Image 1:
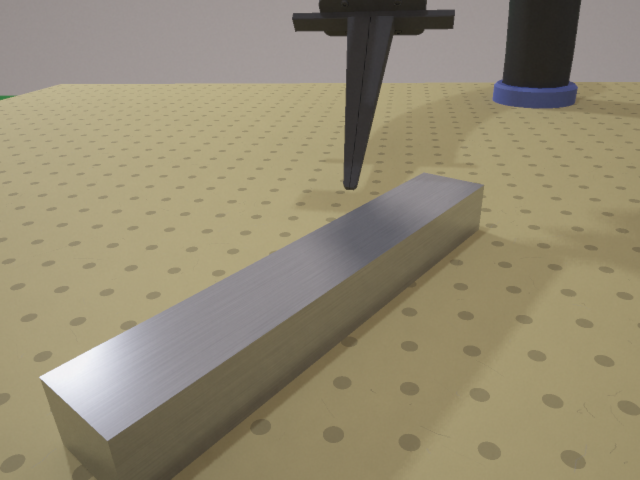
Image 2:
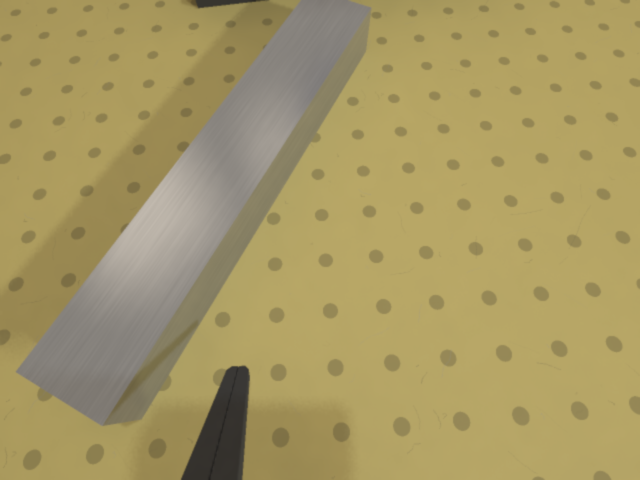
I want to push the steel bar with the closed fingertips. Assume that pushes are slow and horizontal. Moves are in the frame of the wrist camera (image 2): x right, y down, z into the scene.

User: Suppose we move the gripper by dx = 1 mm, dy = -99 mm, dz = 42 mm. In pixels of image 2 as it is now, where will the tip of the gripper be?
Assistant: (262, 122)

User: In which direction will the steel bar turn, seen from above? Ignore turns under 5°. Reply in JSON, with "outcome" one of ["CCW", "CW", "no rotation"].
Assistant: {"outcome": "no rotation"}

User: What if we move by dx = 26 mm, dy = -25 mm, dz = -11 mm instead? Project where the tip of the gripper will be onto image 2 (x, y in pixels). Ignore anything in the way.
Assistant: (315, 303)

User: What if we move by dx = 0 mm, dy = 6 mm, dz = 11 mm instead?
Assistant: (245, 375)

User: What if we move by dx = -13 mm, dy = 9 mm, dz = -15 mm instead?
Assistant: (184, 416)
